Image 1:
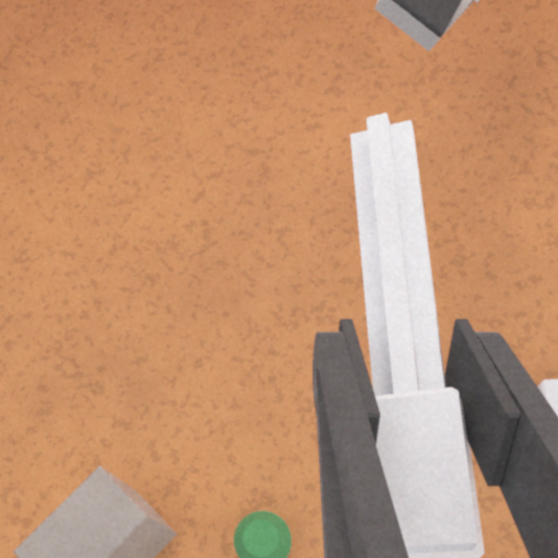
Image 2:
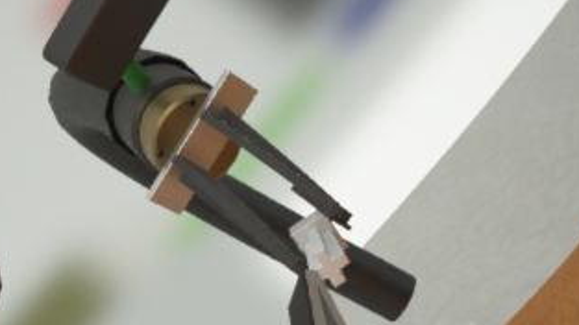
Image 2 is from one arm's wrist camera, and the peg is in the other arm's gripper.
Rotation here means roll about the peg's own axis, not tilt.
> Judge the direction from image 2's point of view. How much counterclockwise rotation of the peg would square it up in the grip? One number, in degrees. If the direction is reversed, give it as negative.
21
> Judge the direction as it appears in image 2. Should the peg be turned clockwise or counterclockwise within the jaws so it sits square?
Counterclockwise
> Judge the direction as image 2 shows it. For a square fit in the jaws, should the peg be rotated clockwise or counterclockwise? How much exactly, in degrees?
Counterclockwise, 21°
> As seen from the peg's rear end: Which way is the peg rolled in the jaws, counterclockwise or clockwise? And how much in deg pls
Counterclockwise, 21°
